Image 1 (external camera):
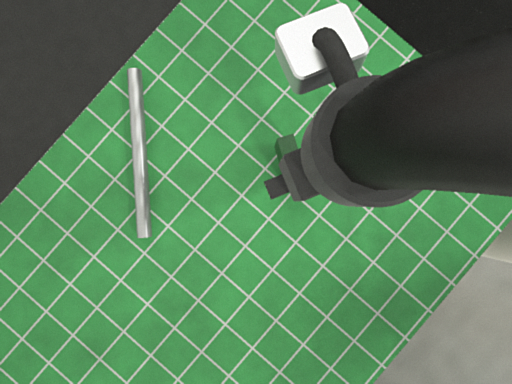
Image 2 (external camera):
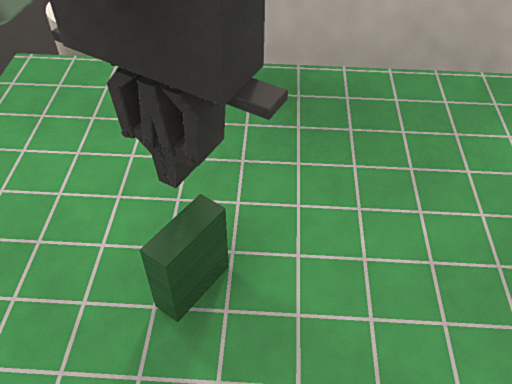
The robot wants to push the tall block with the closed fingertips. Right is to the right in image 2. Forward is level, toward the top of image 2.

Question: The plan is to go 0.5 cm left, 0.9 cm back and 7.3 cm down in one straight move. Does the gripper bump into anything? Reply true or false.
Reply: true
